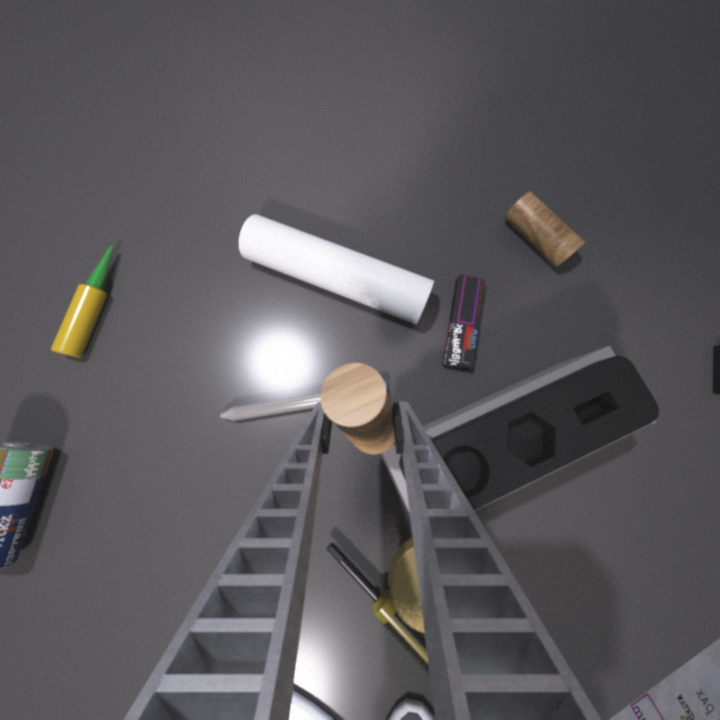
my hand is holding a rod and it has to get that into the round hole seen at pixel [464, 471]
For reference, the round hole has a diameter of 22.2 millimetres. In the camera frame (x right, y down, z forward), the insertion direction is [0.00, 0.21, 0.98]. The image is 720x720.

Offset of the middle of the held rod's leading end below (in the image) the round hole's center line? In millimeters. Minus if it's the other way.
-18.1

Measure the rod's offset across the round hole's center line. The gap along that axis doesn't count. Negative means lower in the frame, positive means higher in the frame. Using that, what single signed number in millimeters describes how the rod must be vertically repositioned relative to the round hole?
-18.1 mm

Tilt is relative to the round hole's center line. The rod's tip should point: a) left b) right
a

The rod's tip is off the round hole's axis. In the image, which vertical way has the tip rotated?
Down

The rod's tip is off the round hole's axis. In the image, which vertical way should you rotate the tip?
Up

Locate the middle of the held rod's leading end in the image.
(373, 429)

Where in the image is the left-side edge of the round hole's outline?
(440, 471)

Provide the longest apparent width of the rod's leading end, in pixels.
49

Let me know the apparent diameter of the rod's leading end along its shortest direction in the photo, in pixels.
47

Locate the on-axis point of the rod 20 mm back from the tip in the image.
(366, 417)

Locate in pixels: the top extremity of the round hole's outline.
(463, 445)

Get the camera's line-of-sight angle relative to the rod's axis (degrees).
16

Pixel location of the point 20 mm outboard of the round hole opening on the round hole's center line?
(479, 476)

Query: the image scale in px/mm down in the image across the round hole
2.3

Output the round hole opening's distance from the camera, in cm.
17.1 cm

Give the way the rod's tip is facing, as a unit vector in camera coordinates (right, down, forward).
[0.17, 0.42, 0.89]

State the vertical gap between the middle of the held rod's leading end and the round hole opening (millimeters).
3.3

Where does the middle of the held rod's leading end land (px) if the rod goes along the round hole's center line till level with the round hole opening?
(373, 429)
